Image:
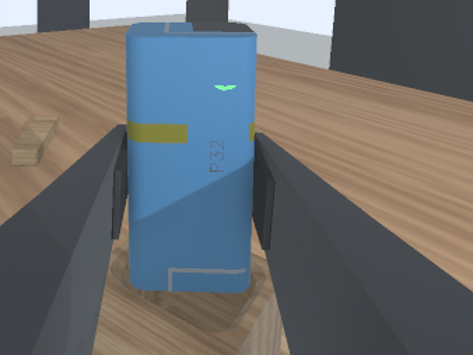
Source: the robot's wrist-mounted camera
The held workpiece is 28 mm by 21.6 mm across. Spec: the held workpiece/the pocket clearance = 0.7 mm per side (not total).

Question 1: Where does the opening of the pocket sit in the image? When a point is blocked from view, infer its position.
(187,270)

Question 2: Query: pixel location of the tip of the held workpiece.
(188,259)

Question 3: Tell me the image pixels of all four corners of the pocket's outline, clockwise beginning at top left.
(110,271), (163,225), (263,270), (221,333)

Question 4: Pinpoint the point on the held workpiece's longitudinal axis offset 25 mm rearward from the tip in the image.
(188,164)

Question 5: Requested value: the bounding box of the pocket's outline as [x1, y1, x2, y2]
[110, 225, 263, 333]

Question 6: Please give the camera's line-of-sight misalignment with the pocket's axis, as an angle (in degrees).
53

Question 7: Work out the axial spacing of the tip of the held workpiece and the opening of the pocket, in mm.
2

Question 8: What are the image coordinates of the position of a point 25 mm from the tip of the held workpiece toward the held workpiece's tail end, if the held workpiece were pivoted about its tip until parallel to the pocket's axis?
(193,164)

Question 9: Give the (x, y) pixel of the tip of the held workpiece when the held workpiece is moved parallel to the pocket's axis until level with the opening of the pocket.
(188,265)

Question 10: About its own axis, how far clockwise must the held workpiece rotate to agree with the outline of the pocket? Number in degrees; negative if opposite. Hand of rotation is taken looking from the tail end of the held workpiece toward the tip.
+32

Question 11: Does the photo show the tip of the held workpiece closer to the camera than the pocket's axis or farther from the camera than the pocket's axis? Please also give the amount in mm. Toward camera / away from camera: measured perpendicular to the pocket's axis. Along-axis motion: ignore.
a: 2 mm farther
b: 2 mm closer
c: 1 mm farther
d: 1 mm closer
a

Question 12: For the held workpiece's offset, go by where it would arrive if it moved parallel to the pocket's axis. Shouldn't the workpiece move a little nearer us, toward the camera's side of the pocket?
Yes

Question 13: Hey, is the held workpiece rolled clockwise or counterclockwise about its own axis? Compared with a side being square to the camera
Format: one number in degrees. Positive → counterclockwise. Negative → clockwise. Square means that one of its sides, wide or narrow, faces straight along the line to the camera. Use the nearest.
+2

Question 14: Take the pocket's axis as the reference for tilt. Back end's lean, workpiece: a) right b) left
b

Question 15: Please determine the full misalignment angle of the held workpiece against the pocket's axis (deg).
2
